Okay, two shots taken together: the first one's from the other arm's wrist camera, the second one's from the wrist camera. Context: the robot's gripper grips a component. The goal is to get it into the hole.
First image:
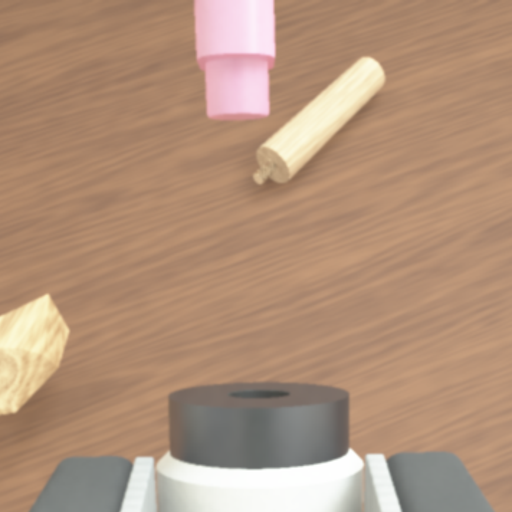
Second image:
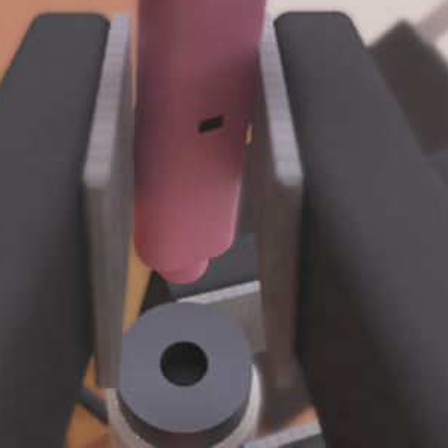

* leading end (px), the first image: (238, 116)
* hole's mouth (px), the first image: (258, 393)
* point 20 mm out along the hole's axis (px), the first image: (256, 206)
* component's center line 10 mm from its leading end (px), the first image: (234, 15)
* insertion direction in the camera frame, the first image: [0.01, 0.98, 0.18]
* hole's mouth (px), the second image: (184, 363)
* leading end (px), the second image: (180, 261)
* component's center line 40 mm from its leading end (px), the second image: (200, 20)
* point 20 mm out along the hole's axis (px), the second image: (186, 286)
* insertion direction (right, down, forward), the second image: [-0.02, 0.74, 0.67]
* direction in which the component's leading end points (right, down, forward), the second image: [-0.05, 0.74, 0.67]
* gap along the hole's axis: 29.3 mm
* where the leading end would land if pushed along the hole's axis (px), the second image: (178, 378)
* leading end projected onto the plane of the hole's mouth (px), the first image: (242, 392)

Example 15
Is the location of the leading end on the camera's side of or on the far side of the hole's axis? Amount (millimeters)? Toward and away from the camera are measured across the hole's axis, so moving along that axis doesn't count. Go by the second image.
camera's side, 2.3 mm

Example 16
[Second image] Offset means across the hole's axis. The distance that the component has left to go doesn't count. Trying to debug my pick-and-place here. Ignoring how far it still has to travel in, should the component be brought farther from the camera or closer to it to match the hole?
Farther

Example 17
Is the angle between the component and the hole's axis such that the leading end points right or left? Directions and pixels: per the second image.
left

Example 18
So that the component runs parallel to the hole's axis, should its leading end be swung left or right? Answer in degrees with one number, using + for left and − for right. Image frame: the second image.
-2

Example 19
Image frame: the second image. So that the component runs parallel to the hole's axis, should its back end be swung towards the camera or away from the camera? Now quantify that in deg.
0°

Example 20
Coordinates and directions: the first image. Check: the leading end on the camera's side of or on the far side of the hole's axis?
far side
